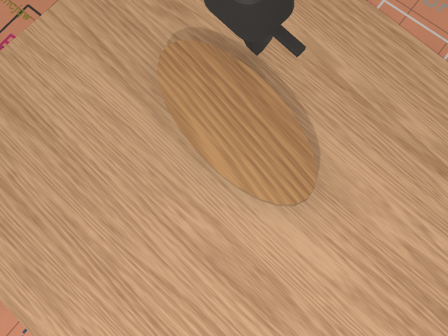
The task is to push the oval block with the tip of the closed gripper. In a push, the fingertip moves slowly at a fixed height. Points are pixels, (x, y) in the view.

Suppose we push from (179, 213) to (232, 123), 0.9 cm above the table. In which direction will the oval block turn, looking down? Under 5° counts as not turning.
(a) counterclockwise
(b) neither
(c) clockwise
b
